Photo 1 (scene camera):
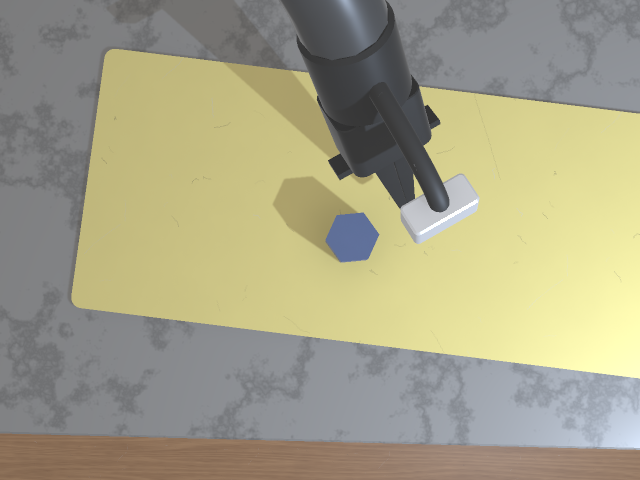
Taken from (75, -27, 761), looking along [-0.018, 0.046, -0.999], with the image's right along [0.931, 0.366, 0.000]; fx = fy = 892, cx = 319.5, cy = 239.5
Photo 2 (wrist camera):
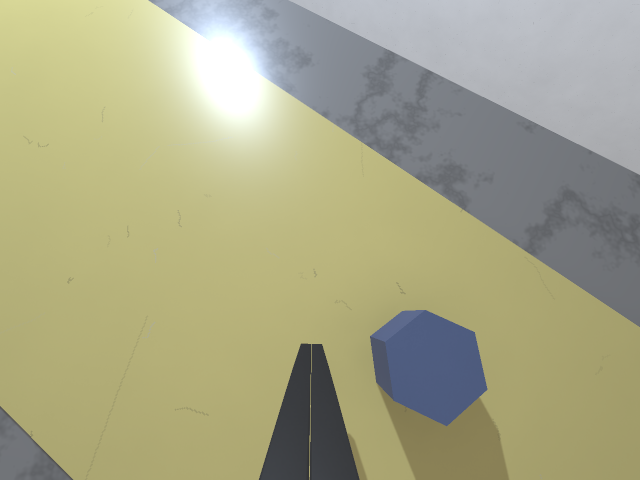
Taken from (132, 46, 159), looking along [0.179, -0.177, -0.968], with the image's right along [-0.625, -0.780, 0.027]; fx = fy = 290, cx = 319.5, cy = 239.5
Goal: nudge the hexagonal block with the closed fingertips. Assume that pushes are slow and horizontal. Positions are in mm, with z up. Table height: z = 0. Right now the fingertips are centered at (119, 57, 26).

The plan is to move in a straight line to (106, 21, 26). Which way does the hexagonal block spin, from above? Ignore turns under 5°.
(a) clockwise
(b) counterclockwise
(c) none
a
